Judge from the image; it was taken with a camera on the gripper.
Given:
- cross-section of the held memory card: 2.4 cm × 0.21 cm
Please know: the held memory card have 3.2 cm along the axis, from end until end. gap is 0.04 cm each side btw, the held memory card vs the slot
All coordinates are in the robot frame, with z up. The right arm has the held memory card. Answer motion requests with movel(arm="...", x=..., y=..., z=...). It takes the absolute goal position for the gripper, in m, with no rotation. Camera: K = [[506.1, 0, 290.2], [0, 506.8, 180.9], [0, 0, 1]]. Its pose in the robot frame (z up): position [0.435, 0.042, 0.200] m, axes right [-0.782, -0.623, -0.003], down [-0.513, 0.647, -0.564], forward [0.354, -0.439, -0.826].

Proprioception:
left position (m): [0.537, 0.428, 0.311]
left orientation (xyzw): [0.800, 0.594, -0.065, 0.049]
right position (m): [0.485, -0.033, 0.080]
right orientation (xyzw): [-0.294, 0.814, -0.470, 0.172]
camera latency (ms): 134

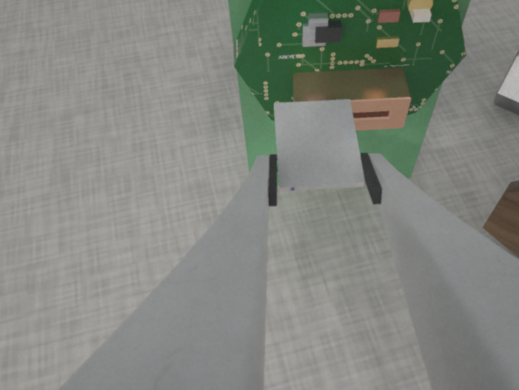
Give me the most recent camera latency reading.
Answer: 134 ms
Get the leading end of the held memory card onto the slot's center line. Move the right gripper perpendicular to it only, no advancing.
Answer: movel(arm="right", x=0.475, y=-0.042, z=0.072)
